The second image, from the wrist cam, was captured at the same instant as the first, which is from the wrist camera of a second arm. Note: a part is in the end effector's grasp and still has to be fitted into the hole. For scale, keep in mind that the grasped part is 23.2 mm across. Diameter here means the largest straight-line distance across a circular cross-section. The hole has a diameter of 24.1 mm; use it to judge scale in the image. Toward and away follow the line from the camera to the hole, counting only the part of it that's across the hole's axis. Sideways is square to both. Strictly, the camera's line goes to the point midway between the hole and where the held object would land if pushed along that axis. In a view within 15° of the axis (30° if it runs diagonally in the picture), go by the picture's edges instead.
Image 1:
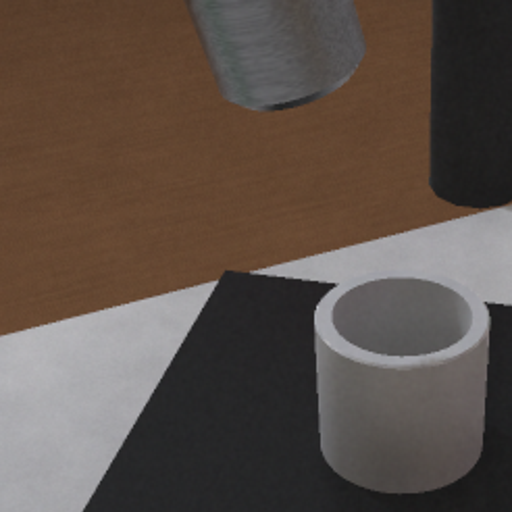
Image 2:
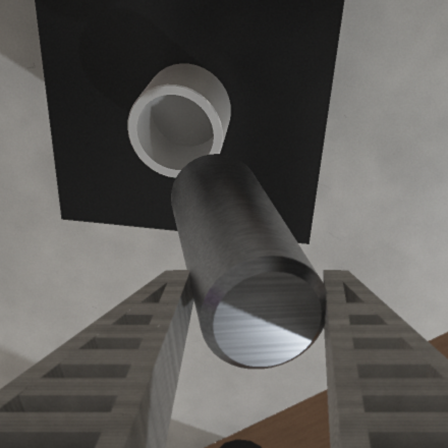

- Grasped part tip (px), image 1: (296, 77)
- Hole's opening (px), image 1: (402, 315)
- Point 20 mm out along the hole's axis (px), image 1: (403, 209)
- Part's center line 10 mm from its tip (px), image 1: (274, 14)
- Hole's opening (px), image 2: (175, 133)
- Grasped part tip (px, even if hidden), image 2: (215, 195)
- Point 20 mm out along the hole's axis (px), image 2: (163, 156)
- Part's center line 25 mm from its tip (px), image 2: (230, 232)
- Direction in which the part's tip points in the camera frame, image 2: [-0.26, -0.49, 0.83]
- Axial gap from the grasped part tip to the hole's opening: 39.3 mm
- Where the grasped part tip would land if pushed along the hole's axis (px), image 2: (228, 144)
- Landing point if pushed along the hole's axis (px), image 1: (308, 298)
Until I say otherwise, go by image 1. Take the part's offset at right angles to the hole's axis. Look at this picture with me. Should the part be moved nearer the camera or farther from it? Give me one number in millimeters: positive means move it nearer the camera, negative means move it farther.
+5.5 mm
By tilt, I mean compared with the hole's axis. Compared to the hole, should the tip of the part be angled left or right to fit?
Left.
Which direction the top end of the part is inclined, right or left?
It is inclined to the left.
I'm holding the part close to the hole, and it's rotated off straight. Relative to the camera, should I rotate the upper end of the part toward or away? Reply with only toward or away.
away
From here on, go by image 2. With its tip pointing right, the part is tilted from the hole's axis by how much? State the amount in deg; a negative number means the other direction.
-12
